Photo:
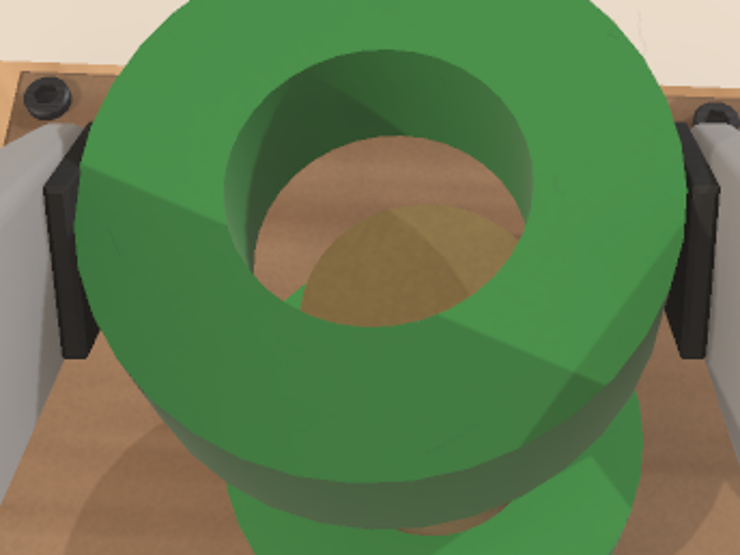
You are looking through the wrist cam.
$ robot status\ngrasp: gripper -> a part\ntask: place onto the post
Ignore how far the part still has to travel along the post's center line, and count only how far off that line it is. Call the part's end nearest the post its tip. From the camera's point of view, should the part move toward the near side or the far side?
Toward the near side.

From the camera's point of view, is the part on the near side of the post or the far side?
The far side.

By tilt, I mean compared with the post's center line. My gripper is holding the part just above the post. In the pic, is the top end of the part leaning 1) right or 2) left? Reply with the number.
2

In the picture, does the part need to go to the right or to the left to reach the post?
It needs to go to the right.

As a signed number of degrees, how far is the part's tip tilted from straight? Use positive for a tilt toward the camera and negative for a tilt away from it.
-2°
